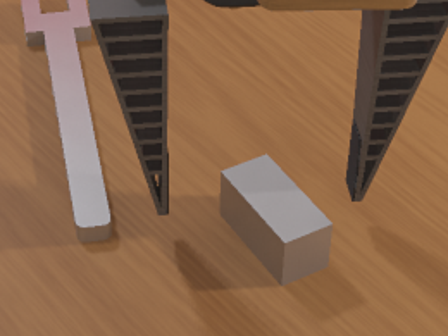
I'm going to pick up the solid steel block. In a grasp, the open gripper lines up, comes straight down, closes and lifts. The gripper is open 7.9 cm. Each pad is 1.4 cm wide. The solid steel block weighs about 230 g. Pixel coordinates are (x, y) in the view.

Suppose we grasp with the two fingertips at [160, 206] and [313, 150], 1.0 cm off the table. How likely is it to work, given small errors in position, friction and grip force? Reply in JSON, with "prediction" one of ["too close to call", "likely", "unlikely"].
{"prediction": "unlikely"}
